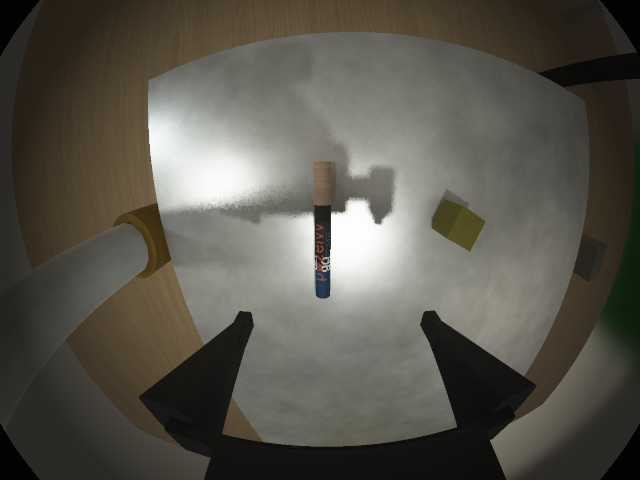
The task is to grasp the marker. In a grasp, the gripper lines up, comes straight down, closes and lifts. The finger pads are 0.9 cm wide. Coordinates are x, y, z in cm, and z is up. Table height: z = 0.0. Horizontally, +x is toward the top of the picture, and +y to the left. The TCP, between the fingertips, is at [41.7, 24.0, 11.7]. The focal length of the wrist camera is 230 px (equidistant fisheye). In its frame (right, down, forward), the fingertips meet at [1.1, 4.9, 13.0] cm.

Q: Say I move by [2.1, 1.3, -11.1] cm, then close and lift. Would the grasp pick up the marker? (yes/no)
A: yes
